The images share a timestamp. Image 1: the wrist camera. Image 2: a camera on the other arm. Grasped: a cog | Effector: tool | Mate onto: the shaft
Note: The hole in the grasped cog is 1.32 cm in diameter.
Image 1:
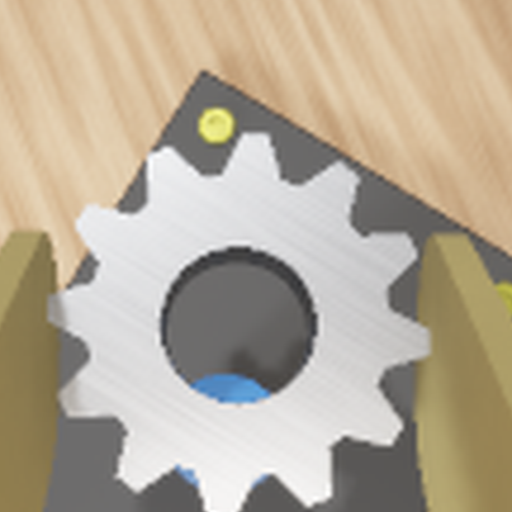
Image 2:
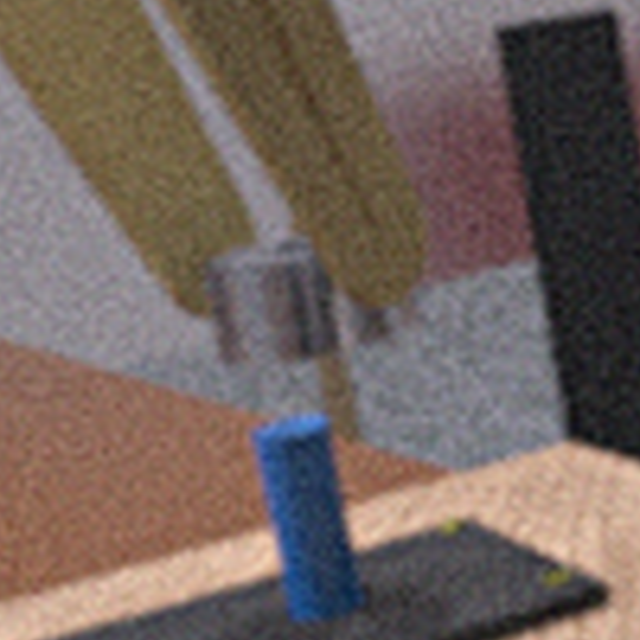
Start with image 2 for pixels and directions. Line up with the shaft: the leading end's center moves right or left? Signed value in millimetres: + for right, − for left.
-7.4

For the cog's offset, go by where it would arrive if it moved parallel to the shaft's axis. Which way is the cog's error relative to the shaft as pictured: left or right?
Right

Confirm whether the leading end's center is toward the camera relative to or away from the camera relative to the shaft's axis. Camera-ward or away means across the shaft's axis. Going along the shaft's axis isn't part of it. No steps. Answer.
Away

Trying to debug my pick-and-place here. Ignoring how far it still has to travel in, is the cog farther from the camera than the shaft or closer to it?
Farther
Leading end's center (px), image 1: [236, 333]
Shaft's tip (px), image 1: [224, 433]
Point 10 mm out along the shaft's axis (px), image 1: [223, 436]
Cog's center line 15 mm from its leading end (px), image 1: [238, 325]
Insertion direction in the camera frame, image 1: [-0.01, 0.06, 1.00]
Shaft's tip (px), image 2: [289, 426]
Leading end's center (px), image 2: [321, 340]
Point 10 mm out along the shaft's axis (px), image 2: [276, 363]
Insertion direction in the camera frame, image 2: [0.18, 0.97, 0.17]
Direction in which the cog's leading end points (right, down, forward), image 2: [0.17, 0.97, 0.17]
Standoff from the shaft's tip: 11.0 mm
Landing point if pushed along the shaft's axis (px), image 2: [334, 408]
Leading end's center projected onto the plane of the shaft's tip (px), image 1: [236, 338]
